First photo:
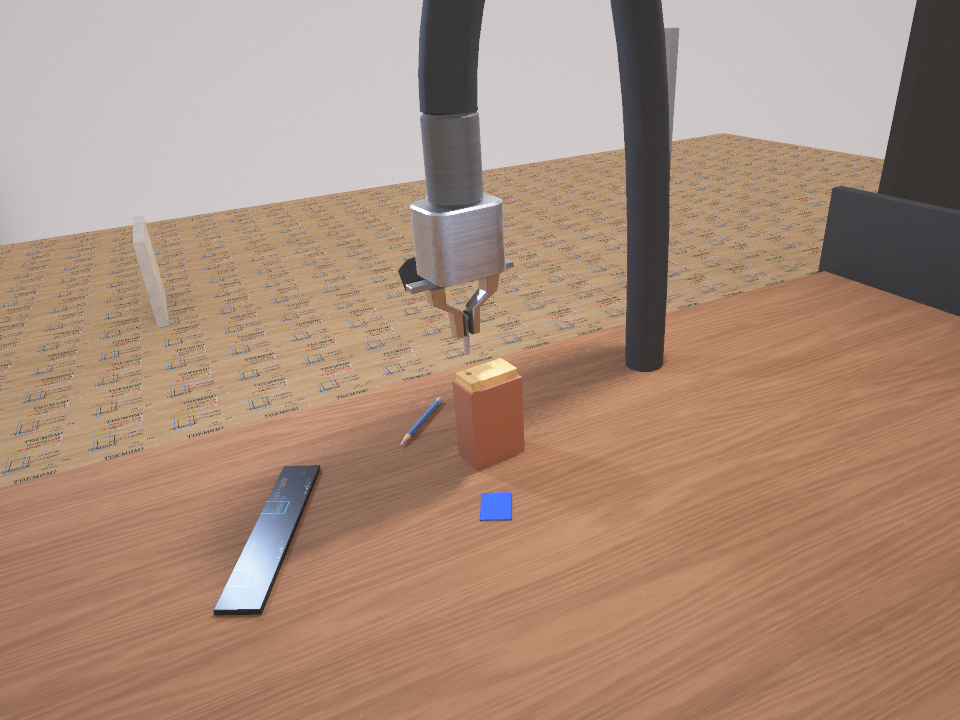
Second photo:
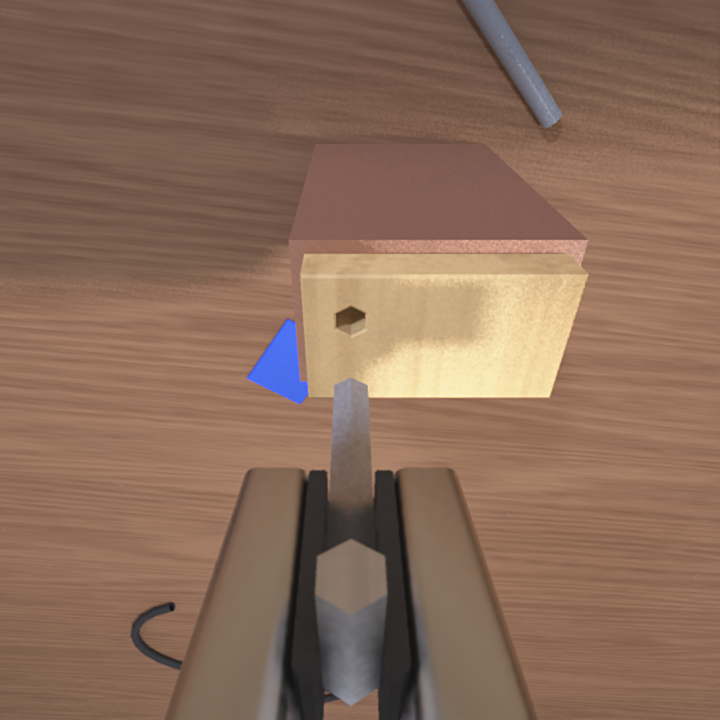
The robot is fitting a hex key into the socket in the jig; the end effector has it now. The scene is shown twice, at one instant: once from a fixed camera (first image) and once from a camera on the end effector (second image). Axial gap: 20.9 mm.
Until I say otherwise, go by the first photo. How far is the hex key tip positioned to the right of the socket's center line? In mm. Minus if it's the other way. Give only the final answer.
0
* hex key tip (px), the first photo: (467, 353)
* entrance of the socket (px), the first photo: (468, 373)
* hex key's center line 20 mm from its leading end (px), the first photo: (465, 334)
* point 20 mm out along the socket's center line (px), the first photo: (467, 354)
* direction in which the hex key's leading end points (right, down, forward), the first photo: [0.06, 0.89, 0.45]
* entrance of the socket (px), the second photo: (351, 322)
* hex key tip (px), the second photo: (351, 391)
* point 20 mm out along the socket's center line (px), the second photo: (351, 388)
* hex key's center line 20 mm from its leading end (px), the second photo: (351, 496)
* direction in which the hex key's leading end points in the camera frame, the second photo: [0.00, -0.58, 0.81]
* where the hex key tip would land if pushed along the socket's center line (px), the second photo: (351, 321)
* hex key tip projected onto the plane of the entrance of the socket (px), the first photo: (468, 373)
